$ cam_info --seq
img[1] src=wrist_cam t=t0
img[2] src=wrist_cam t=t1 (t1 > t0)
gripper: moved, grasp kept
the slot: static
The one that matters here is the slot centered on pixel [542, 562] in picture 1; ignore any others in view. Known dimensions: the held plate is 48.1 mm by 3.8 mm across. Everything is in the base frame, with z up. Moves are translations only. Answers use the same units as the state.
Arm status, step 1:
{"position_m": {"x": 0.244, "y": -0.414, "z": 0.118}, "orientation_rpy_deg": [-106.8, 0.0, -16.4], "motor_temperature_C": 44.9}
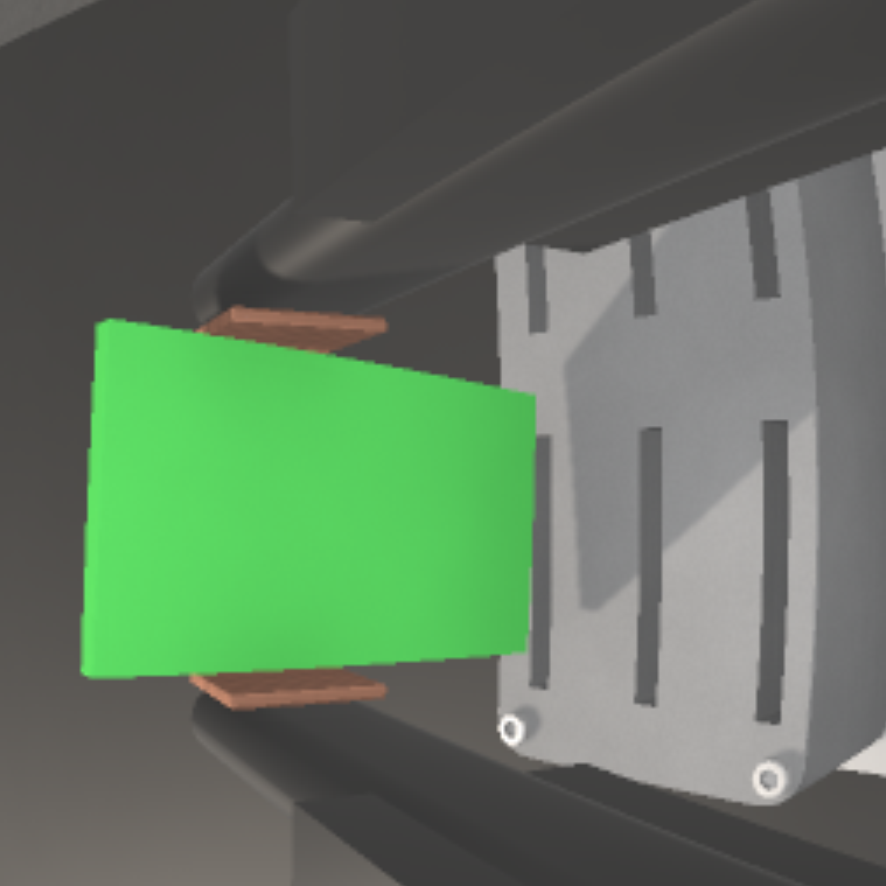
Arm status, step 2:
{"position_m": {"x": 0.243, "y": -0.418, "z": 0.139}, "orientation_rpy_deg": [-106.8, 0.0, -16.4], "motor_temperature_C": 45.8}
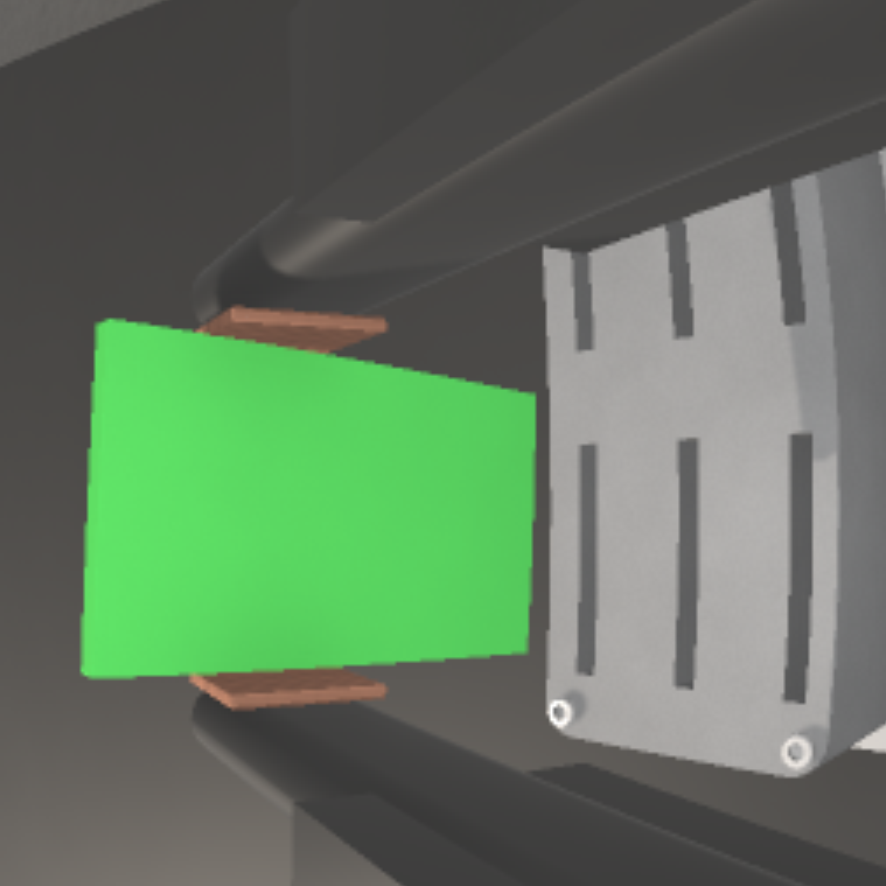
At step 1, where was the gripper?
{"x": 0.244, "y": -0.414, "z": 0.118}
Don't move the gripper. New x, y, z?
{"x": 0.243, "y": -0.418, "z": 0.139}
